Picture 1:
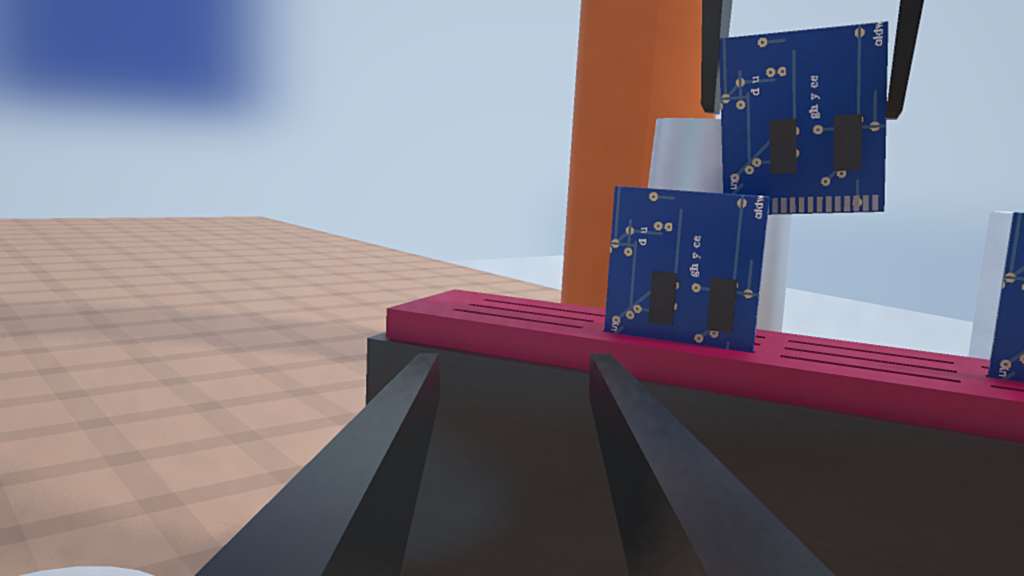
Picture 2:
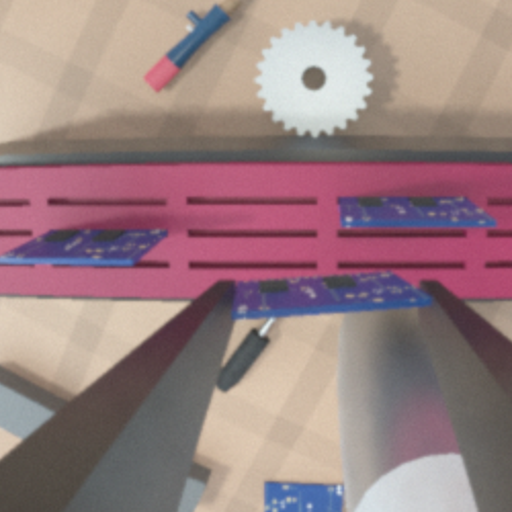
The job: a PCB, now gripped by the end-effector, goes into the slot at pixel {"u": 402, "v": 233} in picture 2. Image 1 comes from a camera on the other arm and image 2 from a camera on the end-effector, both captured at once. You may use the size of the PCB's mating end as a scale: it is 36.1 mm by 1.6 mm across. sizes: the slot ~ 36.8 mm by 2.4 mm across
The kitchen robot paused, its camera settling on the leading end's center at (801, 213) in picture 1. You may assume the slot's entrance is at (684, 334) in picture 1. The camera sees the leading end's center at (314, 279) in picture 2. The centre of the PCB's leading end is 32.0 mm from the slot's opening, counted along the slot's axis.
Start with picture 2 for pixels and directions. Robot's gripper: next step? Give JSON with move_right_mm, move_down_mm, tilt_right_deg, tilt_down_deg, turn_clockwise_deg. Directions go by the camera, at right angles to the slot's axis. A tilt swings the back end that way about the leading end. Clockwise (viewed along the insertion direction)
{"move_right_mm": 24.1, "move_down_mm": -4.8, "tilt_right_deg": -6, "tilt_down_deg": 7, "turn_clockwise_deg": 3}
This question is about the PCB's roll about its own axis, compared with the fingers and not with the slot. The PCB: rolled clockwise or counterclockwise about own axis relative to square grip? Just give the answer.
counterclockwise
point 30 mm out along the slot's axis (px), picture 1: (695, 214)
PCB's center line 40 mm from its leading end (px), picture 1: (800, 38)
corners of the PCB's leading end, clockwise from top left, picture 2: (238, 280), (389, 270), (390, 277), (238, 287)
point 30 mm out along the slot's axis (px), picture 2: (415, 257)
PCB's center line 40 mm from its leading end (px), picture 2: (332, 307)
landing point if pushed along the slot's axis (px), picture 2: (316, 250)
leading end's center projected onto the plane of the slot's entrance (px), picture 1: (786, 344)
